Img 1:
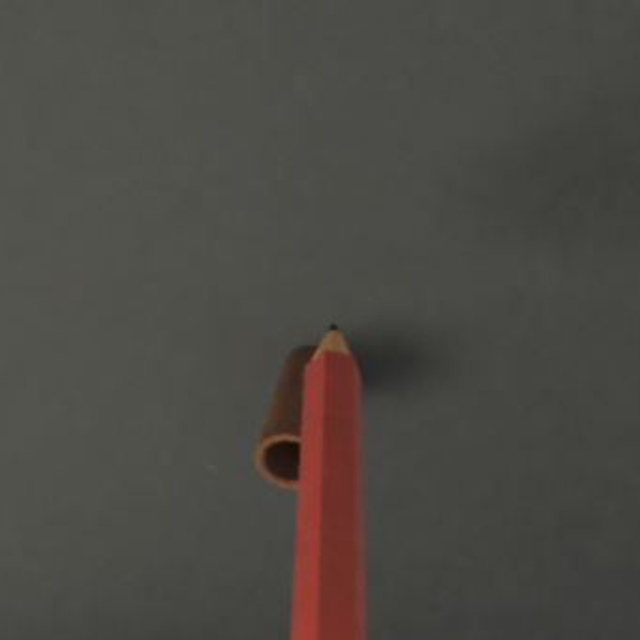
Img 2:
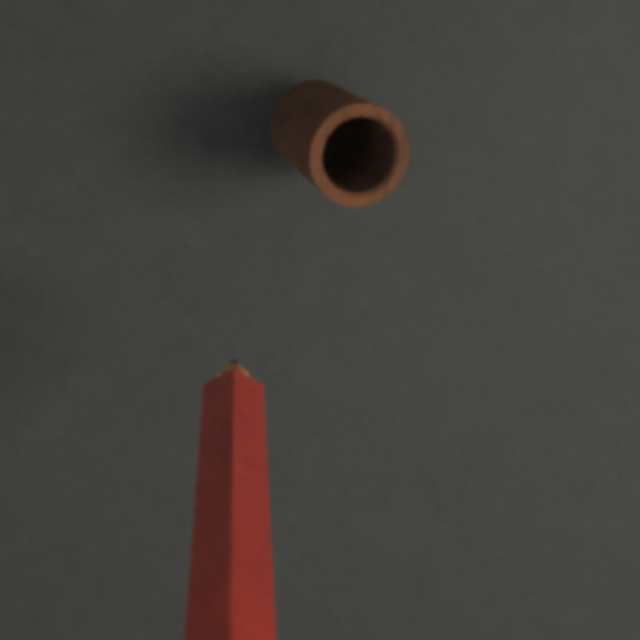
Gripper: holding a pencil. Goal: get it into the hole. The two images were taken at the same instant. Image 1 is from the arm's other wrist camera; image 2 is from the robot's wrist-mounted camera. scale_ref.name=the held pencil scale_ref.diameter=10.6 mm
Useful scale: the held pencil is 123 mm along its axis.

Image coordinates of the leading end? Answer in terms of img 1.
[333, 326]

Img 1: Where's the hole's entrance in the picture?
[290, 462]

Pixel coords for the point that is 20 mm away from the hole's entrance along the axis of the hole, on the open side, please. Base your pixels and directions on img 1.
[272, 527]

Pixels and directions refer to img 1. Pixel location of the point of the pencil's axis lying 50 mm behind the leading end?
[331, 491]

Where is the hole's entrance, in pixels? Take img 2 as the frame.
[359, 156]

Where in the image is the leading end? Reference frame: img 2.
[233, 362]

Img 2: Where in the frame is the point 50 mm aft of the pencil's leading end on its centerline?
[232, 500]

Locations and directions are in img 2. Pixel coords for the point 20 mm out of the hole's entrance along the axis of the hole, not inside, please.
[395, 180]

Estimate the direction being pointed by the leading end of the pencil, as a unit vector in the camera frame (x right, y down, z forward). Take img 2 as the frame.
[0.02, -0.43, 0.90]

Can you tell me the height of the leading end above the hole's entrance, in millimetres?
0.2 mm

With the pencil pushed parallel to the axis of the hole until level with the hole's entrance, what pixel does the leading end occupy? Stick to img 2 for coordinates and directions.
[233, 362]

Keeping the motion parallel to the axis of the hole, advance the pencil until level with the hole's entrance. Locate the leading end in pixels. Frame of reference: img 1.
[333, 325]

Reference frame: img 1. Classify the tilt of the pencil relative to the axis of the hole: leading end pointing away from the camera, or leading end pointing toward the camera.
away

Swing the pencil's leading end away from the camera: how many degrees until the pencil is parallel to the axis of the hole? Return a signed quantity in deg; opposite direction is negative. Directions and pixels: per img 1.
-6

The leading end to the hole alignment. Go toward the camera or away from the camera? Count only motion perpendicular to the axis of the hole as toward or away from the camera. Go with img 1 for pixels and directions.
away

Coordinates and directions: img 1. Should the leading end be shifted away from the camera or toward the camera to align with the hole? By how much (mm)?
away, 38.5 mm

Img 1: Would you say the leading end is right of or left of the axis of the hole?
right

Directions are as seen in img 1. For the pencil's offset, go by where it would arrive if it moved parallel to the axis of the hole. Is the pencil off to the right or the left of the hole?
It's off to the right.

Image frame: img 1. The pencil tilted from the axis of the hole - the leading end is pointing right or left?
left

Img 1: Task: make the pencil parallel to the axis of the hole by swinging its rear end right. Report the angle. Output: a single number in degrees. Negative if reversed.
-8

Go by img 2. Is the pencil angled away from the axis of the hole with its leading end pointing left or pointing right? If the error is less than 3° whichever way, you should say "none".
right

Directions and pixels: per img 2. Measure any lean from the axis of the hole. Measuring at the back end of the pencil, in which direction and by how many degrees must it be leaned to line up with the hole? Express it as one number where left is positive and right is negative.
-9°

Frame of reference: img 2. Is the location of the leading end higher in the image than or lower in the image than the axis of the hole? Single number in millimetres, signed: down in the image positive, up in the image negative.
33.1

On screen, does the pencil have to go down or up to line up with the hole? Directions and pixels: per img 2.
Up
